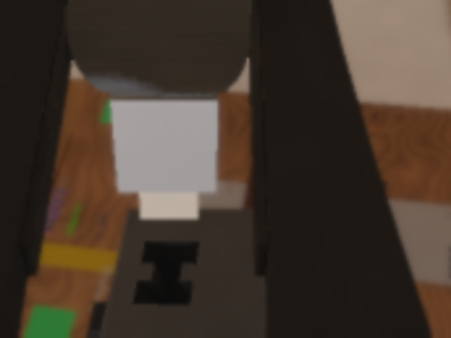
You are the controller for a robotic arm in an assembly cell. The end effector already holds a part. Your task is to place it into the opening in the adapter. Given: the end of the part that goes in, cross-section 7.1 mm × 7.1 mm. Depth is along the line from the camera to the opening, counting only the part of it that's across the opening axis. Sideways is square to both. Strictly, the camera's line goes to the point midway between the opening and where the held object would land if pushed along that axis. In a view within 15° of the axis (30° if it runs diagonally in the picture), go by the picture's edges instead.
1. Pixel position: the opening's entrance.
[166, 271]

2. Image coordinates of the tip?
[170, 191]

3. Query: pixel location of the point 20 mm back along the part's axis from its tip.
[168, 98]

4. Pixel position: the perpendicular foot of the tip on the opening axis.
[132, 214]

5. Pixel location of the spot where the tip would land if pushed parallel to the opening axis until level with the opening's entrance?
[201, 250]

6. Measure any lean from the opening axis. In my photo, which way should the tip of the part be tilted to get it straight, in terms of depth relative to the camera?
Toward the camera

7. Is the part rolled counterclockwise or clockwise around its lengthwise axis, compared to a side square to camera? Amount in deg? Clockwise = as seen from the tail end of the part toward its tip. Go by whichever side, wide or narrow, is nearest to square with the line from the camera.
4° clockwise

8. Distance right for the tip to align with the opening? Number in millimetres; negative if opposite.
-5.4

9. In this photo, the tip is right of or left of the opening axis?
Right

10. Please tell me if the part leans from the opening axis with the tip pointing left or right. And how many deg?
13° left

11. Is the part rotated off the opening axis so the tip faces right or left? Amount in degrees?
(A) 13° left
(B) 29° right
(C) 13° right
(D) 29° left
A
